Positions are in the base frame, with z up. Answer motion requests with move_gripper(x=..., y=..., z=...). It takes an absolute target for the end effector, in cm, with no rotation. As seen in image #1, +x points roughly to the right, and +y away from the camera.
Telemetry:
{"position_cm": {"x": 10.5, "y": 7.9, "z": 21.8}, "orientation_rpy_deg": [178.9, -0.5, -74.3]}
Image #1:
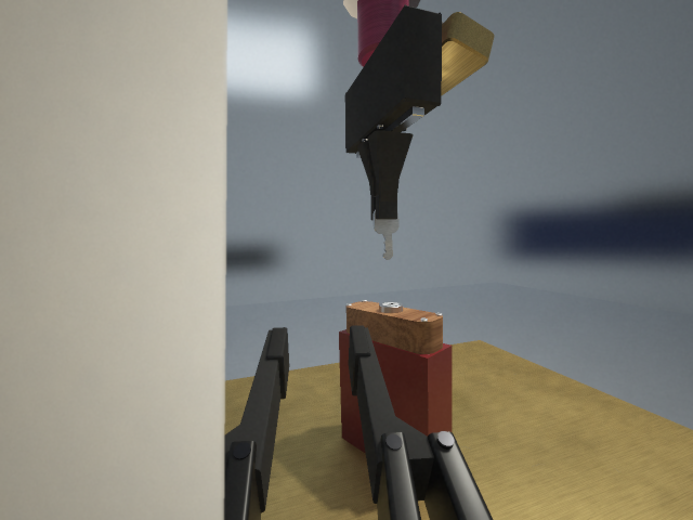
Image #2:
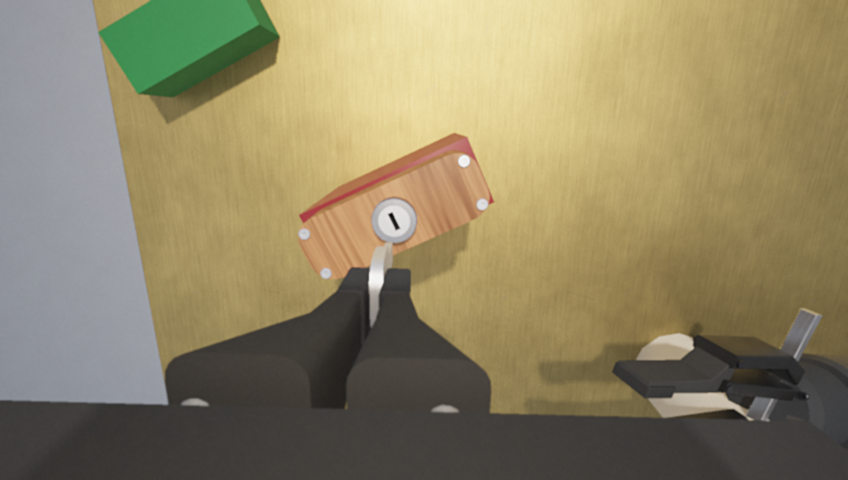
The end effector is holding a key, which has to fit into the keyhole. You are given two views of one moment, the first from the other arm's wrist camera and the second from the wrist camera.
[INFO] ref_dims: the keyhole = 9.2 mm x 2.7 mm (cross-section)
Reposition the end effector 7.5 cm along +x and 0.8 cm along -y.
move_gripper(x=18.0, y=7.1, z=21.8)
